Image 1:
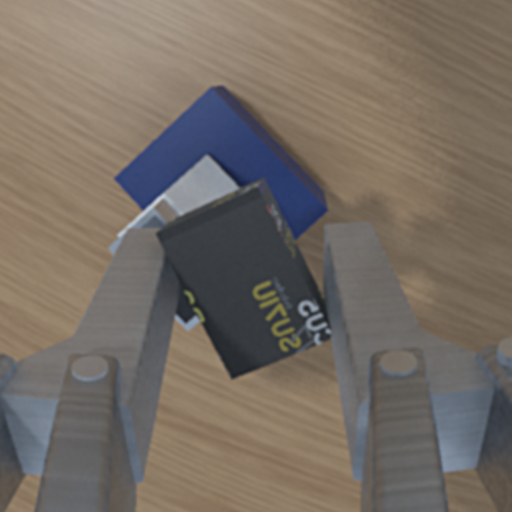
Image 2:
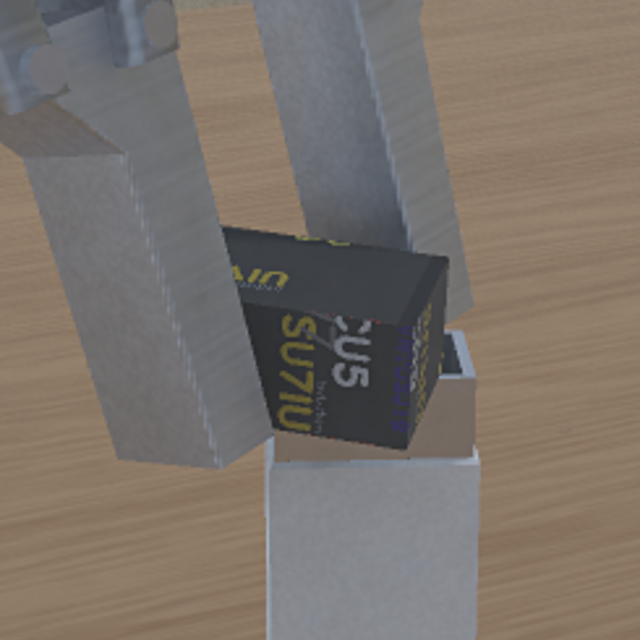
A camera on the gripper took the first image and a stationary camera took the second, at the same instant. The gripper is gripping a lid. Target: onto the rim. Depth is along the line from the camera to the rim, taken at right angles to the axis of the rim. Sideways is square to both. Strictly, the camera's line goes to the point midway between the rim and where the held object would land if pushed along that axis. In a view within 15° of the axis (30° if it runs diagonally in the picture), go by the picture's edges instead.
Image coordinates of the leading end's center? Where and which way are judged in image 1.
[251, 267]
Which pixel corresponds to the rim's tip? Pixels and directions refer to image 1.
[170, 270]
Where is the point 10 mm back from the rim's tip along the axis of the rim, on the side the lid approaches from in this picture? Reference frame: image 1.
[160, 286]
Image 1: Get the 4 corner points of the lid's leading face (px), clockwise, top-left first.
[172, 219], [263, 176], [331, 312], [240, 351]
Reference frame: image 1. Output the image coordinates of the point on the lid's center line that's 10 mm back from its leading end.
[246, 281]
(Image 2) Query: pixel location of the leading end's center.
[293, 390]
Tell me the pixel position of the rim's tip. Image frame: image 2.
[370, 355]
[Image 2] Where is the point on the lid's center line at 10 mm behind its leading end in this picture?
[296, 306]
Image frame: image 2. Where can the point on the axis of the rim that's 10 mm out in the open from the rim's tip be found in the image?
[371, 274]
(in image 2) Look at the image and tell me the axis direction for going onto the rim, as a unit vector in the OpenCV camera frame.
[0.01, 0.96, 0.29]
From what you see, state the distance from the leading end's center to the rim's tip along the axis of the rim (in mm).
2.0
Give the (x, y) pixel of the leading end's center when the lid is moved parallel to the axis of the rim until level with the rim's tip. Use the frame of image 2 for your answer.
[293, 407]
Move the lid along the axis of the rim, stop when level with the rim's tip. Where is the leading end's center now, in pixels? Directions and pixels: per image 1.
[252, 264]
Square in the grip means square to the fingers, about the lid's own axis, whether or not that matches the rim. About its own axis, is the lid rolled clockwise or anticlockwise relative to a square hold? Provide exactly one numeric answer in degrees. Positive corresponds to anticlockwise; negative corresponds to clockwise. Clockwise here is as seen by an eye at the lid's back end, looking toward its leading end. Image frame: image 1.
+24
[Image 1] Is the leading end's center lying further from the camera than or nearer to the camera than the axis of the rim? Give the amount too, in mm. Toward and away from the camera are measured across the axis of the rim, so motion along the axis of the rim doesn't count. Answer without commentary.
7.9 mm nearer
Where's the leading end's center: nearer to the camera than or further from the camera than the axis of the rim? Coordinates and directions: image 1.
nearer
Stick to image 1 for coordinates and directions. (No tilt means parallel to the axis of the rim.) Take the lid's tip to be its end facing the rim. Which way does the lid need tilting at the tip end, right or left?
Left
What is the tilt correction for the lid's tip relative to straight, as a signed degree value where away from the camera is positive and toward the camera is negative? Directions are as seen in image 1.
-2°
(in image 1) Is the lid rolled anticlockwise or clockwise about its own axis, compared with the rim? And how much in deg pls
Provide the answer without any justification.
17° clockwise
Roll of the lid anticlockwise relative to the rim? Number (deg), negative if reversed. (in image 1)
-17
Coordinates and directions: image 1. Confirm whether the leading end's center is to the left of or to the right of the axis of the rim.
right
